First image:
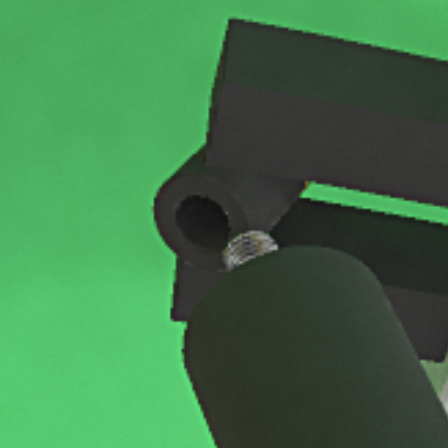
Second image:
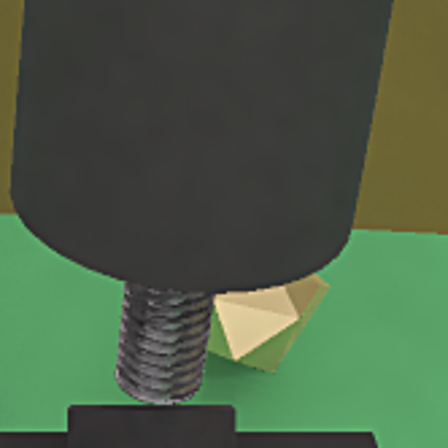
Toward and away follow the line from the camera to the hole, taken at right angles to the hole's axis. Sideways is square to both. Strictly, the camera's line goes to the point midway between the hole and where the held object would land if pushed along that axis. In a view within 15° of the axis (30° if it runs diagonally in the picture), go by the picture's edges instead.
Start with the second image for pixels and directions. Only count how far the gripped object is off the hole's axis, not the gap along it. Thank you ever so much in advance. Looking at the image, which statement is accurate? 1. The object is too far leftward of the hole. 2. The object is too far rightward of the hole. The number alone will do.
2

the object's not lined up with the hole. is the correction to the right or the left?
to the left

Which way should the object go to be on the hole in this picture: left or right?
left

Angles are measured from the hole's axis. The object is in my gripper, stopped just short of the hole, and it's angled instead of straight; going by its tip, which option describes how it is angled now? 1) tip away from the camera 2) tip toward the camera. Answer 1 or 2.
1

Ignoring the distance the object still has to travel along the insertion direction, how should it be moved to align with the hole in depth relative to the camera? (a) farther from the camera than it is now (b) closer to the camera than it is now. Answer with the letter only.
a

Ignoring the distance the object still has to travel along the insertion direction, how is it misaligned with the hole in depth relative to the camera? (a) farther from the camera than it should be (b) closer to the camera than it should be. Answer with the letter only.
b

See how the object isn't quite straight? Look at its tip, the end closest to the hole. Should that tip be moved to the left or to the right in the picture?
Right

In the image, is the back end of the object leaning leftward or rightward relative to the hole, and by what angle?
Rightward, 6°

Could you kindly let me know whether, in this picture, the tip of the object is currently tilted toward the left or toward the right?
The tip is tilted toward the left.
